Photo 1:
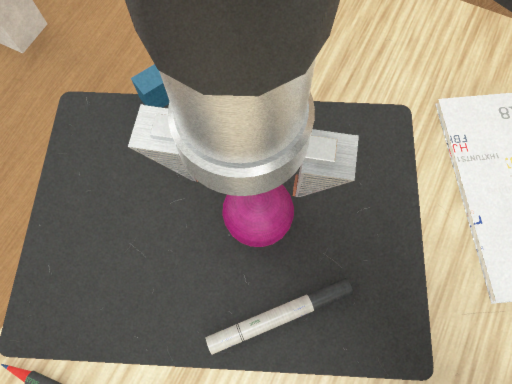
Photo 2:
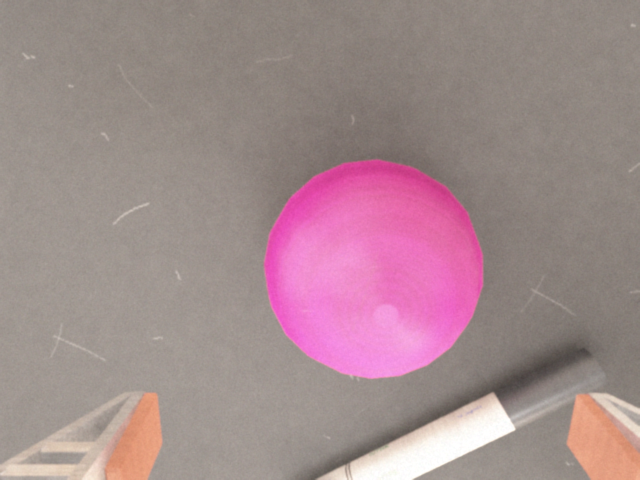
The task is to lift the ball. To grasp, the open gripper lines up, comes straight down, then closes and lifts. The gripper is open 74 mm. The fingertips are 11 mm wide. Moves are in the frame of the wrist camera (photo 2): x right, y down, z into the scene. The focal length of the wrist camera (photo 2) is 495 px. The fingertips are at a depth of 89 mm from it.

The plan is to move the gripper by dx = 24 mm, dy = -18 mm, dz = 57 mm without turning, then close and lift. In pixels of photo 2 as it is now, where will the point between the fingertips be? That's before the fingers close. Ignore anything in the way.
(431, 289)

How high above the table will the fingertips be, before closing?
45 mm

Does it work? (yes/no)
no

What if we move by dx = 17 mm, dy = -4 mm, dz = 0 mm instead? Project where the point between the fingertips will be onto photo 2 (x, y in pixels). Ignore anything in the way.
(460, 397)

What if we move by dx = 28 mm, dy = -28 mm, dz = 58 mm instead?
(441, 253)

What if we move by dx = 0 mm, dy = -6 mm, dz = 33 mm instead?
(354, 344)
